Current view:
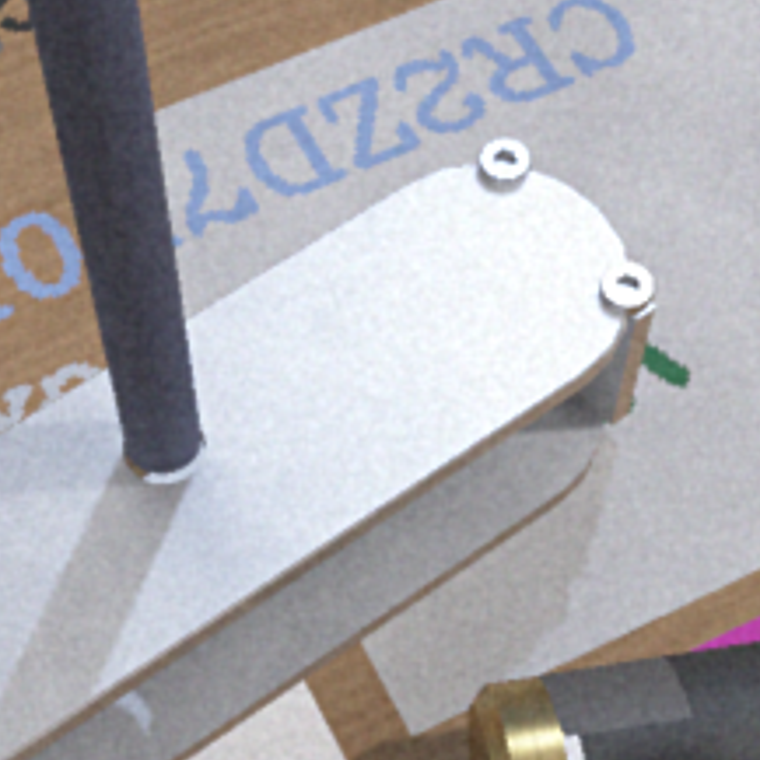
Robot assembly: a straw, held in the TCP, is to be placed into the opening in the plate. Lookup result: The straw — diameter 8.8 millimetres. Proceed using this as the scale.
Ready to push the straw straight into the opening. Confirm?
Yes. It's lined up and straight, so push it straight in.
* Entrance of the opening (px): (164, 446)
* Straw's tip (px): (163, 439)
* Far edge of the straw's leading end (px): (157, 406)
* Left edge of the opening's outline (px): (123, 454)
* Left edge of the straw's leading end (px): (125, 446)
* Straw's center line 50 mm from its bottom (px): (113, 170)
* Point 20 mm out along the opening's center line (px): (147, 354)
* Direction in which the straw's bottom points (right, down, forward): [0.02, 0.49, 0.87]
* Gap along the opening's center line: 2 mm
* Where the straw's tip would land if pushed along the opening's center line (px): (164, 448)
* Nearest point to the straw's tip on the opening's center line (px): (162, 438)
